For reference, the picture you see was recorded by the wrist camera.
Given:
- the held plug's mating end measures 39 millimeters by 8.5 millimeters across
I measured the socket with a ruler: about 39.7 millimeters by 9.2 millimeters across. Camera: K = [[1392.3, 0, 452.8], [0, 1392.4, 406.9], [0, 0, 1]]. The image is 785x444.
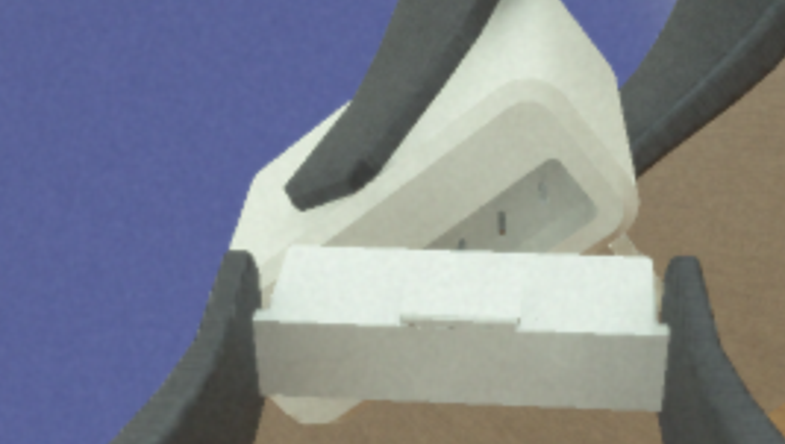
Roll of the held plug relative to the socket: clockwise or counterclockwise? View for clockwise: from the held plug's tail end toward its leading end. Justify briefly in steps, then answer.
Across its leading end, its midline runs from [290, 278] to [649, 290]
Matched to the socket, that would run from [335, 372] to [617, 186]
So it's rolled about 39° clockwise
=> clockwise
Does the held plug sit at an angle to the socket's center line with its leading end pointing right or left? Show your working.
Leading end at [468, 284]
10 mm back along its center line: [462, 334]
If it were straight, that would be at [467, 332]
The difference has a component of 4.2 px left
At about 9.77 px/mm, that's 4.2 / 9.77 = 0.4 mm
Its tail end leans asin(0.4 / 10) = 2° that way, so its leading end points right
=> right
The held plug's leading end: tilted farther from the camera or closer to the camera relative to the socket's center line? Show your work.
If it were straight, the held plug would be seen about 29° from end-on
It's seen about 31° from end-on
Its tail end leans 31 - 29 = 2° farther from the camera, so its leading end points closer to the camera
=> closer
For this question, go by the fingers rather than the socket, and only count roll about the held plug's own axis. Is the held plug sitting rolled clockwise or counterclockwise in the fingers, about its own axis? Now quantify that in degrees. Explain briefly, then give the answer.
Across its leading end, its midline runs from [290, 278] to [649, 290]
Square in the fingers, that would run from [290, 277] to [649, 290]
So it's rolled about 0°
=> 0 degrees
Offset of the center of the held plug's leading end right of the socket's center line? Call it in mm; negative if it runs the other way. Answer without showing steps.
3.1
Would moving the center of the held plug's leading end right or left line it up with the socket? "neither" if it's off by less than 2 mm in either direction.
left
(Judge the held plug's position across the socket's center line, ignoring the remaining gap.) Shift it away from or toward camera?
Away
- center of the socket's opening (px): [441, 280]
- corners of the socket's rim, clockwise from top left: [289, 343], [554, 154], [602, 213], [339, 393]
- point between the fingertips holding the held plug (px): [460, 320]
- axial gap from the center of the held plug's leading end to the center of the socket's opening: 10.8 mm
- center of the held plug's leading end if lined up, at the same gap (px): [437, 328]
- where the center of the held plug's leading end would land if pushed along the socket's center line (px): [470, 238]
